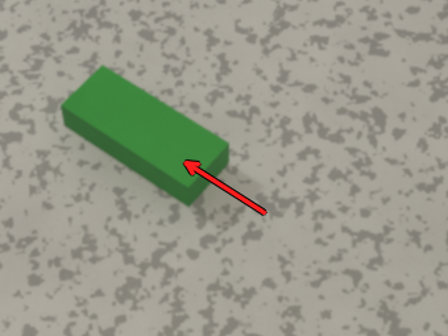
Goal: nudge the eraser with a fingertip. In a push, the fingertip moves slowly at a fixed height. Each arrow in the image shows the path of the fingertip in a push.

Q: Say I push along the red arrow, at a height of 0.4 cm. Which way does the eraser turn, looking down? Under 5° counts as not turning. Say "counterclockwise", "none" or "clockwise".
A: none
